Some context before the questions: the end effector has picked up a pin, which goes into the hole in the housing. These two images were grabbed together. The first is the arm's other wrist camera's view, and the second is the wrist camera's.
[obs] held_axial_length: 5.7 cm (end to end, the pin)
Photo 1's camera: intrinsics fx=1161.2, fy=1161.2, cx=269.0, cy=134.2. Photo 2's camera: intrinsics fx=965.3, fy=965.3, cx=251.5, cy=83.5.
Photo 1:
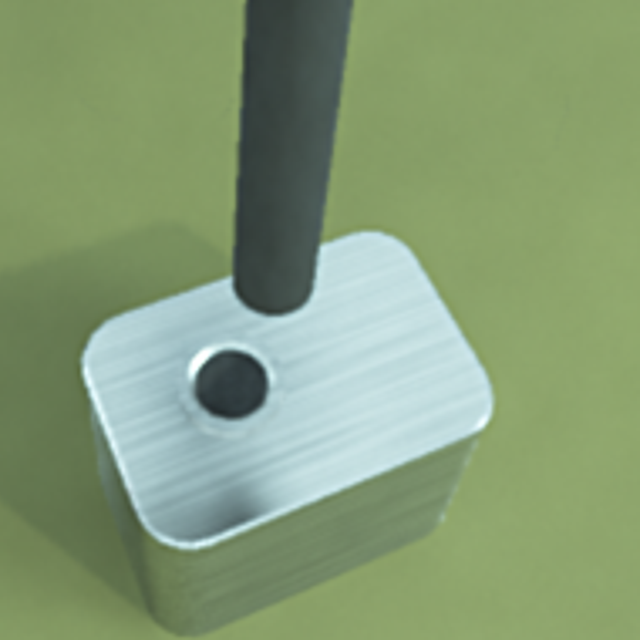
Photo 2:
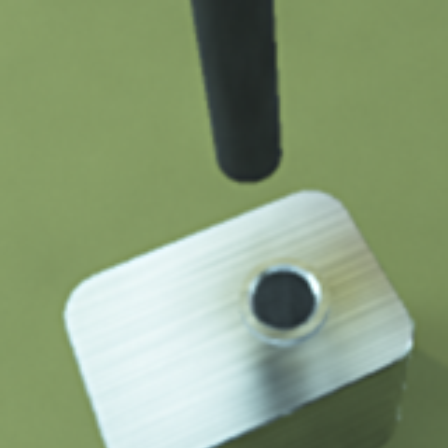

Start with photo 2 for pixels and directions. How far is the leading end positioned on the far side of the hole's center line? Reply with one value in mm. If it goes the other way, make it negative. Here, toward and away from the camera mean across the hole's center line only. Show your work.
Photo 2: leading end at [249, 154], hole at [283, 297]
Photo 1: leading end at [273, 282], hole at [231, 380]
Let g be the gap along the axis, d the offset away from photo 2's camera, and s the offset to the right in photo 2
s ≈ -3.3 mm
In photo 2 it looks 17.8 mm out along the axis: 0.45 g + 0.89 d + 0.02 s = 17.8
In photo 1 it looks 10.0 mm out along the axis: 0.46 g - 0.89 d - 0.08 s = 10.0
Solving: g = 30.3 mm, d = 4.7 mm
So: 4.7
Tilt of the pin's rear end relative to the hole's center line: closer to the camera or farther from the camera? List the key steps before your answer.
If it were straight, the pin would be seen about 35° from end-on
It's seen about 31° from end-on
Its rear end leans 35 - 31 = 4° closer to the camera, so its leading end points farther from the camera
So: closer
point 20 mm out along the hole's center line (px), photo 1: [236, 296]
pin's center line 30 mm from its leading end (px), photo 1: [293, 65]
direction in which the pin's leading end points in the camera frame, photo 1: [-0.05, 0.69, 0.73]
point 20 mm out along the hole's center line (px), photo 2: [279, 227]
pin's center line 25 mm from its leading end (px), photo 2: [235, 33]
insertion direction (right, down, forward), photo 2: [0.05, 0.63, 0.78]
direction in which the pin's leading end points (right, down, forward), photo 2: [0.05, 0.57, 0.82]
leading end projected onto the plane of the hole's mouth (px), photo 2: [259, 270]
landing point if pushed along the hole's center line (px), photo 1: [259, 415]
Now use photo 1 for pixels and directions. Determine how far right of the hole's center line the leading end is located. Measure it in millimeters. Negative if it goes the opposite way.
3.8
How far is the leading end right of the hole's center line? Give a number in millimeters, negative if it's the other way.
3.8
